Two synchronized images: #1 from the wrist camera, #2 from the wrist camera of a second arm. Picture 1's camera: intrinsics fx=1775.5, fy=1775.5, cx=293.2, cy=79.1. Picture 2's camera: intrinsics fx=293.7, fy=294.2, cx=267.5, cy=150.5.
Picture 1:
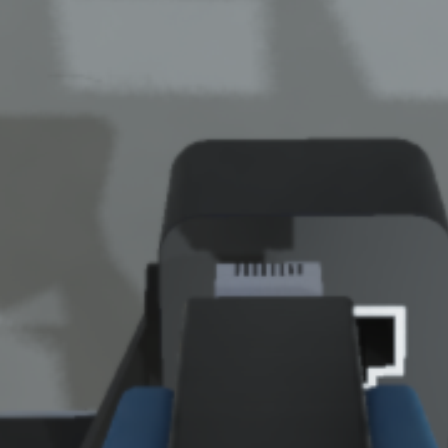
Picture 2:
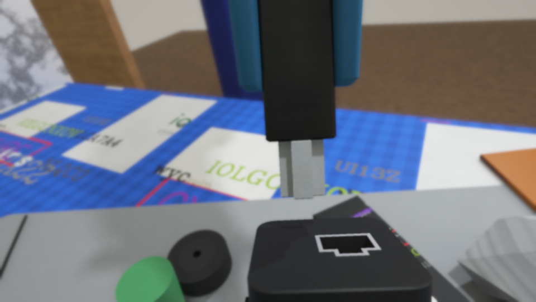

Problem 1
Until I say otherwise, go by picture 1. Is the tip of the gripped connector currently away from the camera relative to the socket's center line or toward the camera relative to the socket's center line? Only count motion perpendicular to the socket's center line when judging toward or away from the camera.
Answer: toward
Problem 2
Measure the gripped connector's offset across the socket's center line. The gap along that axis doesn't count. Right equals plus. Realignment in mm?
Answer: 8.7 mm
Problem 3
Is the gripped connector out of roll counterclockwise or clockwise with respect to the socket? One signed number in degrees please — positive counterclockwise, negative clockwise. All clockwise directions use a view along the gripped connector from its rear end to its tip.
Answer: 0
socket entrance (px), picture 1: (346, 341)
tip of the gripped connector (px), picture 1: (268, 289)
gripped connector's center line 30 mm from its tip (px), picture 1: (269, 407)
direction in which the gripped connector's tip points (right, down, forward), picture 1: [-0.02, -0.27, 0.96]
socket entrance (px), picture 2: (345, 242)
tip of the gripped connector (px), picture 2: (302, 193)
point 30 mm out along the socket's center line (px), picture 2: (342, 116)
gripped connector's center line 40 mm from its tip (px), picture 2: (295, 40)
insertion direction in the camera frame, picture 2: [0.06, 0.99, 0.14]
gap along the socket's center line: 9.5 mm
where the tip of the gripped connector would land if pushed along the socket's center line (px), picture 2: (303, 226)
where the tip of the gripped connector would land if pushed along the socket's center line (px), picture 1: (268, 259)
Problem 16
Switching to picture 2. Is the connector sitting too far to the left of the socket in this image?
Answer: Yes
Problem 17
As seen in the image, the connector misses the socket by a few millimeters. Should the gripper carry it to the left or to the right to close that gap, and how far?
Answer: To the right, 10.6 mm
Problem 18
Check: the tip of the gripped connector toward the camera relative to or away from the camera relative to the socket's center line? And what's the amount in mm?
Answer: away, 9.4 mm
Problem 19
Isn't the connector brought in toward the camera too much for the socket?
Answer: No
